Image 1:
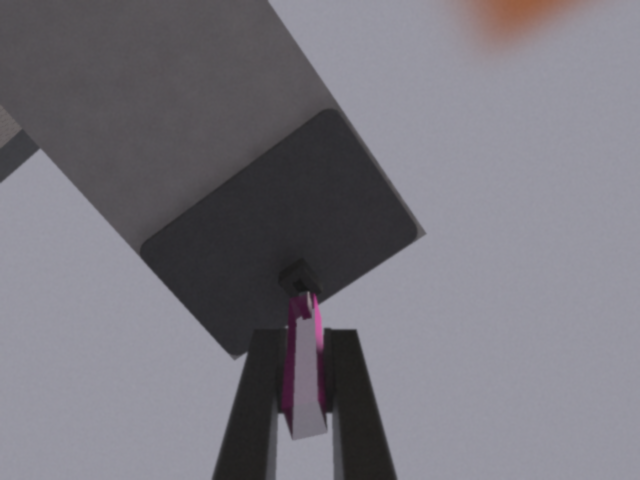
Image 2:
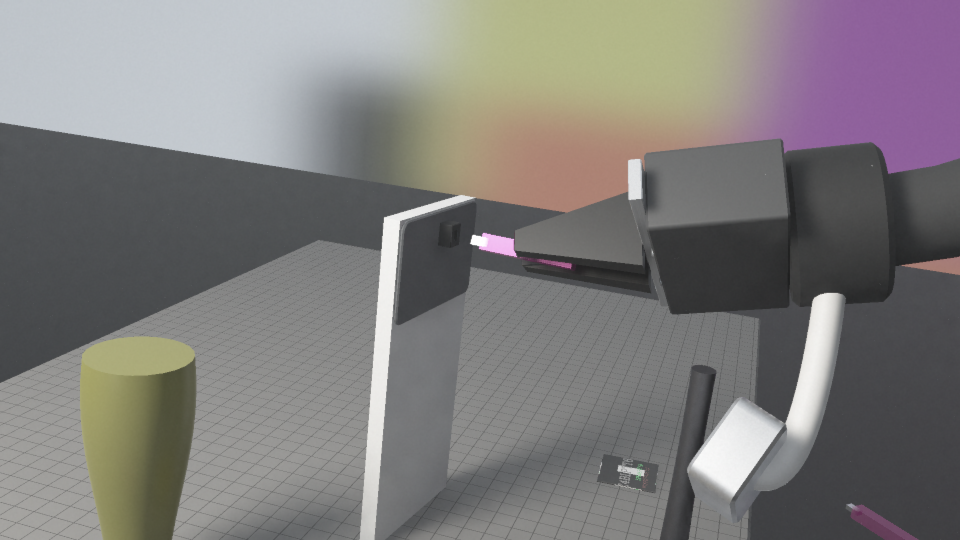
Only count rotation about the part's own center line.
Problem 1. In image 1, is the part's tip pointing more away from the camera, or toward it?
away
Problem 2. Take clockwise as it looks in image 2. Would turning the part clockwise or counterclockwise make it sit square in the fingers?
clockwise
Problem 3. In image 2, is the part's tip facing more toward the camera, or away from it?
away
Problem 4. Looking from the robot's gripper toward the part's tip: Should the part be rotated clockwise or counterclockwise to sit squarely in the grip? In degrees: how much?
clockwise, 15°
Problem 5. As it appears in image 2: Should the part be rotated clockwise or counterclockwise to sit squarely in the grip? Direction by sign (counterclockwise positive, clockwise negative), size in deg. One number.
-15
